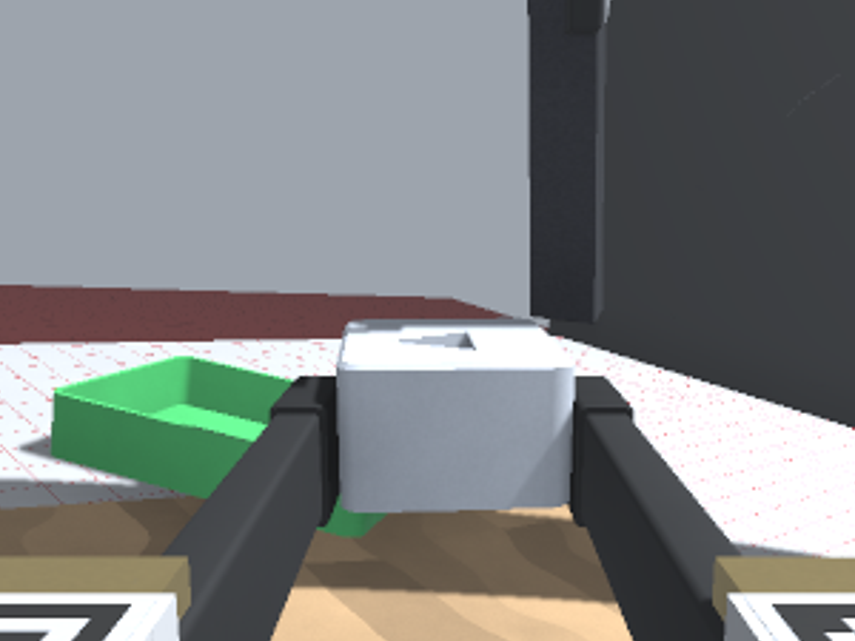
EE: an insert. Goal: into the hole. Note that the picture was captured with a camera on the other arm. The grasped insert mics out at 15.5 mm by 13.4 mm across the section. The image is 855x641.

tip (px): (575, 317)
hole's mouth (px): (441, 339)
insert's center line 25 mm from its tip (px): (576, 187)
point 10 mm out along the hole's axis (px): (441, 282)
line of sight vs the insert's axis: 80°
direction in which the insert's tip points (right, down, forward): [0.03, 0.97, 0.26]
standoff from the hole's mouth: 0.4 mm
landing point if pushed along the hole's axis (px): (575, 319)
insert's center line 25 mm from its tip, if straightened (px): (580, 187)
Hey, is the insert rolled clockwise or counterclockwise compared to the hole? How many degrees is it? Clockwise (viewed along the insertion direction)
19° clockwise
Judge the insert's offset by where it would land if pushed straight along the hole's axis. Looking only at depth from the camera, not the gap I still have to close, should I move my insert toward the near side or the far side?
Toward the near side.
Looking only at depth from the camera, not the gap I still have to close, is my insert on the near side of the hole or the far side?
It's on the far side.
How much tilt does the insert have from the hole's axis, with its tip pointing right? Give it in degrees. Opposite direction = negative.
2
